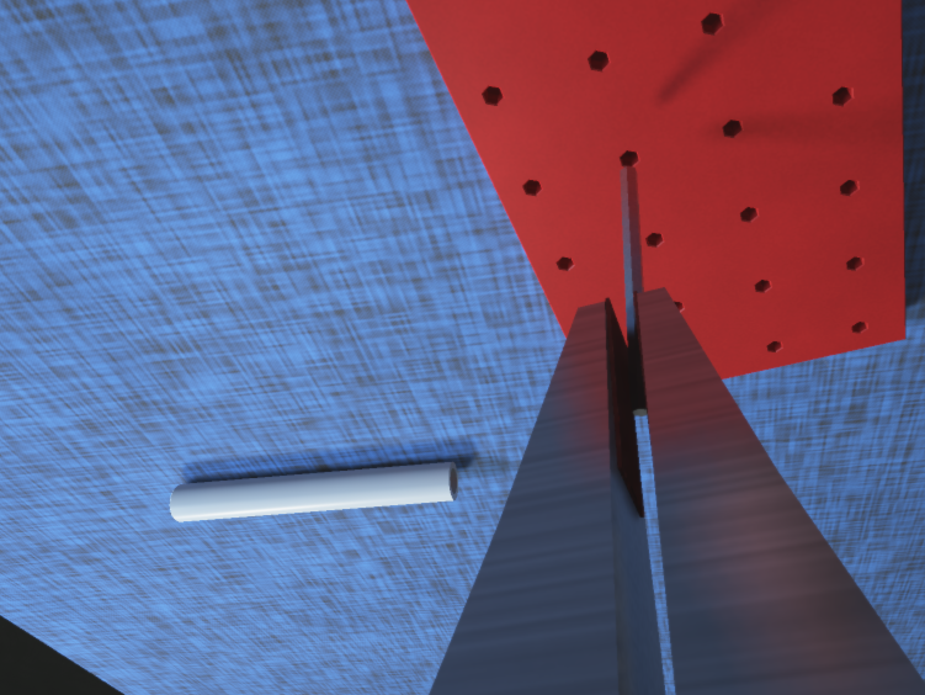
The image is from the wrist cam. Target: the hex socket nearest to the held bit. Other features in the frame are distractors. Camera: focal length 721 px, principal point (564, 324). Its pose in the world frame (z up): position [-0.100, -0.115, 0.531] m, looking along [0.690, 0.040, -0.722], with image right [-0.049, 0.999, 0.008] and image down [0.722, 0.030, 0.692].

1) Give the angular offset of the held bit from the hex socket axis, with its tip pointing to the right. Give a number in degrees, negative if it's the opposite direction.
4
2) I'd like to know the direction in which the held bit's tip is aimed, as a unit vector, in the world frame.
[-0.25, 0.00, -0.97]
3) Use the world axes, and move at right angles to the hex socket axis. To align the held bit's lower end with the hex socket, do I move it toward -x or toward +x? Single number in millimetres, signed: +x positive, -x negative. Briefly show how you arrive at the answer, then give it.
Move to the right ≈ 0.7 mm, along [-0.23, 0.97, 0.00]
Move further from the camera ≈ 4.0 mm, along [0.97, 0.23, 0.00]
x: 0.7 × -0.23 + 4.0 × 0.97 = 3.7 mm
Answer: 3.7
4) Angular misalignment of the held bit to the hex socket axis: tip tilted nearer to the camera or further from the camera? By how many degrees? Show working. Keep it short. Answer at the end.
Tip at (628, 171)
50 mm back along its center line: (638, 374)
If it were straight, that would be at (649, 330)
The difference has a component of 48.5 px further from the camera
At about 3.92 px/mm, that's 48.5 / 3.92 = 12.4 mm
Its tail end leans asin(12.4 / 50) = 14° that way, so its tip points nearer to the camera
Answer: Nearer, 14°
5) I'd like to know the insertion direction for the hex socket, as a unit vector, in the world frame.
[0.00, 0.00, -1.00]
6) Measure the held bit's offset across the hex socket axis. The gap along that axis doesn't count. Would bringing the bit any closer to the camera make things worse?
Yes
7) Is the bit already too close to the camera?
Yes
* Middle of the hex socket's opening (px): (629, 159)
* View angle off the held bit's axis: 47°
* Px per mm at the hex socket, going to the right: 4.3
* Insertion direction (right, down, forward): [-0.01, -0.69, 0.72]
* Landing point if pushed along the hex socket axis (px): (624, 144)
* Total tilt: 15°
